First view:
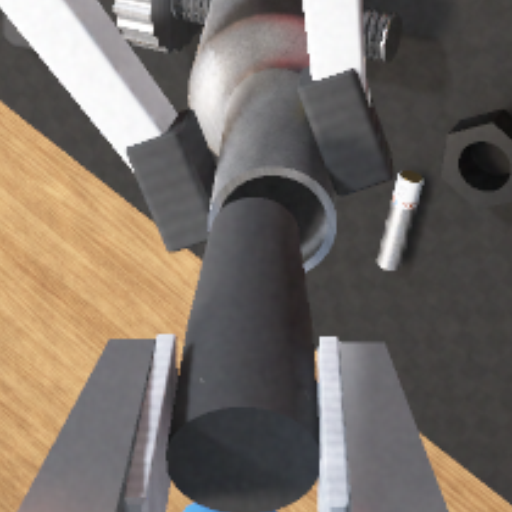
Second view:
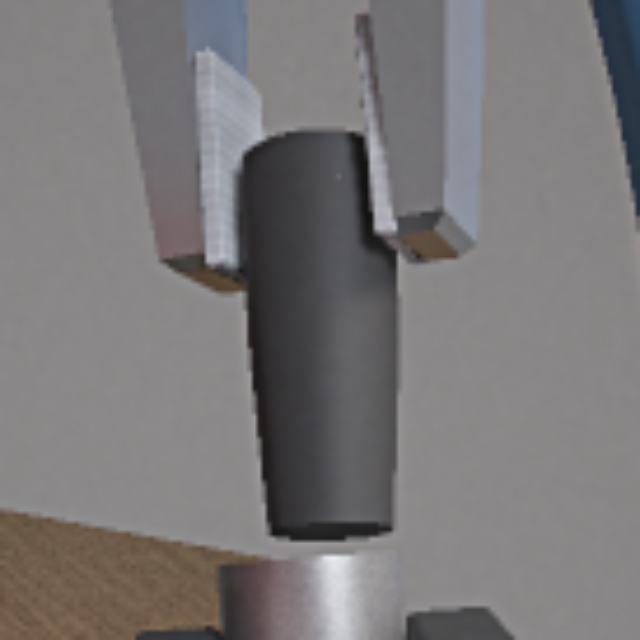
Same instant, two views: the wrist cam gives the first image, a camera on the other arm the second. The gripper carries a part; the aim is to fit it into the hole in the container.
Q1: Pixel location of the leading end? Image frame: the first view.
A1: [254, 233]

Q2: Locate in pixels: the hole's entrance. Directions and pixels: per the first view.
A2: [272, 224]

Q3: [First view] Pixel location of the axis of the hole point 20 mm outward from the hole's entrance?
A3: [270, 293]

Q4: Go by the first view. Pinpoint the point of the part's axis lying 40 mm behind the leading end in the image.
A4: [245, 430]

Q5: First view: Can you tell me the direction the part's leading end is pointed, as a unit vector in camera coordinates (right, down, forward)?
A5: [-0.01, -0.49, 0.87]

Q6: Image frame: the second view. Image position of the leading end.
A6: [331, 531]

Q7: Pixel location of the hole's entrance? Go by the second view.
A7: [309, 557]

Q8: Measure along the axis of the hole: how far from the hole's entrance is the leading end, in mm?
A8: 2.7 mm

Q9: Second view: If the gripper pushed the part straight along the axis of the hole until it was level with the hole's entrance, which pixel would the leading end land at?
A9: [333, 555]

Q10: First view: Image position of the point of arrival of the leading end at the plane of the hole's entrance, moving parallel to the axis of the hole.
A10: [255, 225]

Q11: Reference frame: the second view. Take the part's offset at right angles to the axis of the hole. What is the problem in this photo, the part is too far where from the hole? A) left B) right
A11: B

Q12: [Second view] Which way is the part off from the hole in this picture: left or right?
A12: right

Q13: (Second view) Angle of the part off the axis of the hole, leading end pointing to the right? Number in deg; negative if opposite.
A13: -2.3

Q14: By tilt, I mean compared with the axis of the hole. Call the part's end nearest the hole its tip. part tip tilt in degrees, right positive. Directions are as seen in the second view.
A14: -2.3

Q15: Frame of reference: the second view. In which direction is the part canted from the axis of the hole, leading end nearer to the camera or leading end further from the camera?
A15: nearer

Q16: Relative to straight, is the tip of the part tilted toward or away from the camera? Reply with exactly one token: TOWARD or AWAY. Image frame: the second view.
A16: TOWARD

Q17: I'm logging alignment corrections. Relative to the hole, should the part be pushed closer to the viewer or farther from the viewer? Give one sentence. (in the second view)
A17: It should be pushed farther from the viewer.

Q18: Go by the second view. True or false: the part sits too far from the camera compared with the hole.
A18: False
